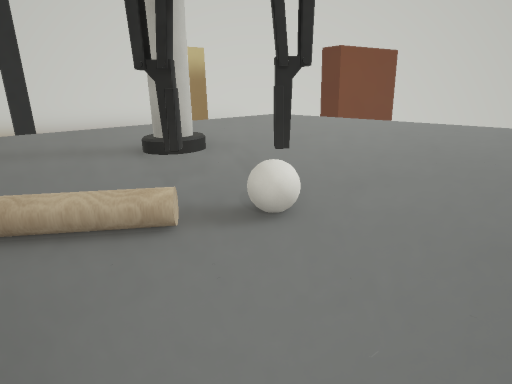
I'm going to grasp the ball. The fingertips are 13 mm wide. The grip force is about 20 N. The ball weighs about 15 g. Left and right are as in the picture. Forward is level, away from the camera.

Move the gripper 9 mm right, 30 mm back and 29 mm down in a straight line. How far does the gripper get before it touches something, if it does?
About 12 mm
